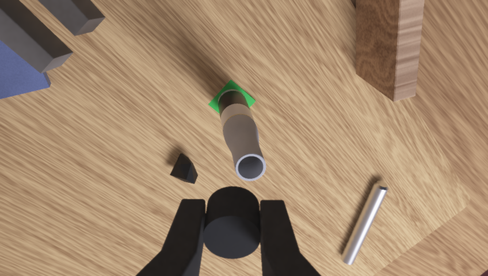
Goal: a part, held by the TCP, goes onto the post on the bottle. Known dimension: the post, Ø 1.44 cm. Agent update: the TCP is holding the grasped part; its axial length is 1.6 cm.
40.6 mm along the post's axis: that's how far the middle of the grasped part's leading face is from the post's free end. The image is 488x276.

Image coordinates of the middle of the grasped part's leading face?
[233, 206]

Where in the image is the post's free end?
[250, 167]

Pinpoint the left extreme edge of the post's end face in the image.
[235, 171]

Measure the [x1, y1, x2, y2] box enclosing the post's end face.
[235, 153, 266, 181]

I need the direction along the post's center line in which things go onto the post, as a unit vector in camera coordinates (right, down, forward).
[-0.12, -0.40, 0.91]

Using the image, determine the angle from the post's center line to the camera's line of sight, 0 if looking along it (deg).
28.8°

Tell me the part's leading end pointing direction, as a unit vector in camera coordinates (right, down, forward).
[0.01, -0.50, 0.87]

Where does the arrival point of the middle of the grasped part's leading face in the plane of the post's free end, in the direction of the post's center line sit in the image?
[224, 156]

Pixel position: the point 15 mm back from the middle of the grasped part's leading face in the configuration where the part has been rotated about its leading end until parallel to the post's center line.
[237, 232]

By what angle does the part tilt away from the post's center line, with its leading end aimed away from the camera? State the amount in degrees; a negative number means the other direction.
-4.9

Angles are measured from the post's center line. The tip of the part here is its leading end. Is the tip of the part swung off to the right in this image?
Yes.

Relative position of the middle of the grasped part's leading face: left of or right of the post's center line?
Left

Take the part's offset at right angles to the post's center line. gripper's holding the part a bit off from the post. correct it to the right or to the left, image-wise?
to the right

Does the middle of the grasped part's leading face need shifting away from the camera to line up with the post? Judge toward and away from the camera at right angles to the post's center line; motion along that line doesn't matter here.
Yes

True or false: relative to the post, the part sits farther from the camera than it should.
False

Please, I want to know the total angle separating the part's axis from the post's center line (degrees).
9.6°
